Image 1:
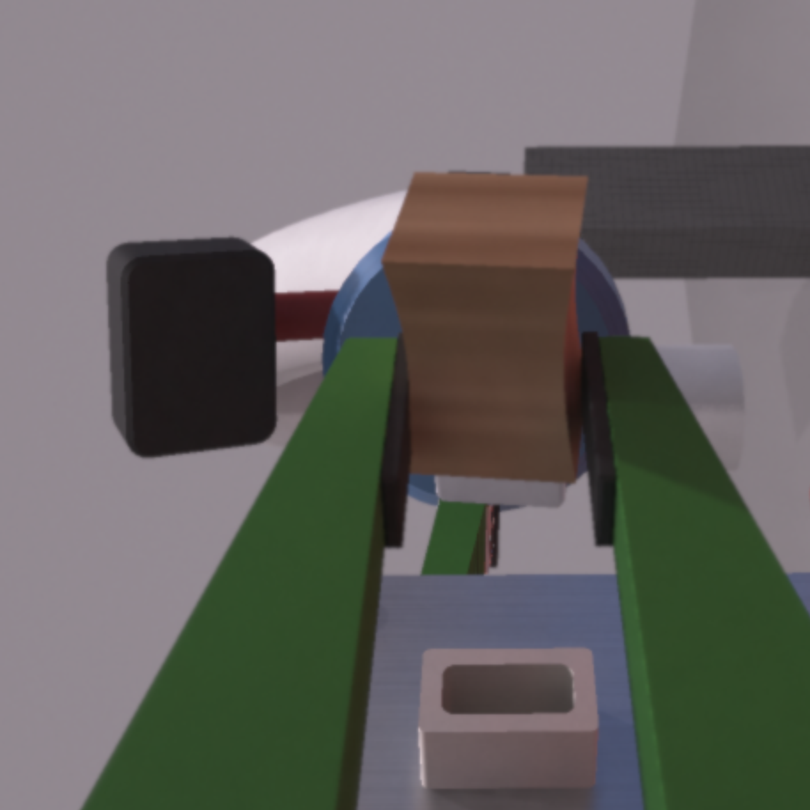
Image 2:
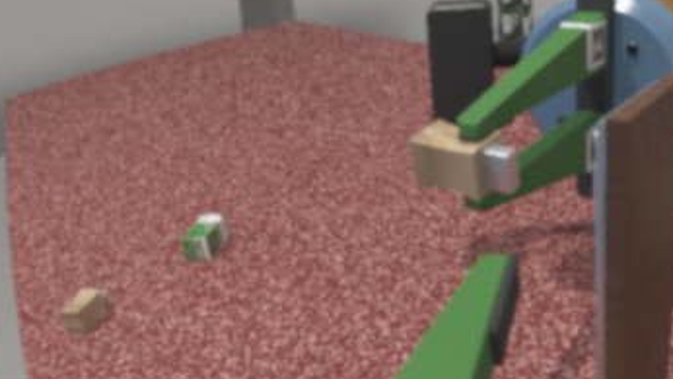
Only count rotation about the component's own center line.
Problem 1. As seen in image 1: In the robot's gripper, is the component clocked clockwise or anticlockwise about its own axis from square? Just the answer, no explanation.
Clockwise
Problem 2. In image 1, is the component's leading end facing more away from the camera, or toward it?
Away
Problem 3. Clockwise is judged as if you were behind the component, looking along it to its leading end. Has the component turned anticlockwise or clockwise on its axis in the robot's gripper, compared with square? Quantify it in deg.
Clockwise, 7.6°
